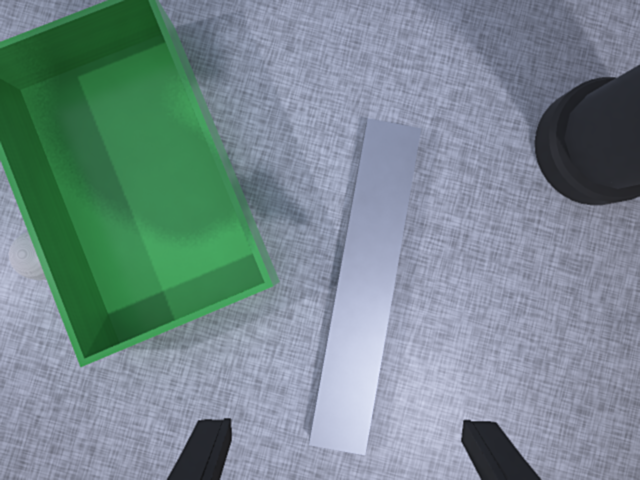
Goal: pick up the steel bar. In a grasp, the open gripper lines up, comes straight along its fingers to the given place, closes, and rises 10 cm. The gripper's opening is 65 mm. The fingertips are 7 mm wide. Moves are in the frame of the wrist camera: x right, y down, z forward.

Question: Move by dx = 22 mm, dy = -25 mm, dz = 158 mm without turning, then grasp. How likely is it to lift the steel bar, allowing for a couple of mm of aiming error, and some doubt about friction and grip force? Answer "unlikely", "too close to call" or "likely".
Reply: likely

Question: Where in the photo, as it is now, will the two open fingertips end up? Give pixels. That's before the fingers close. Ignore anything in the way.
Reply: (315, 279) and (406, 280)
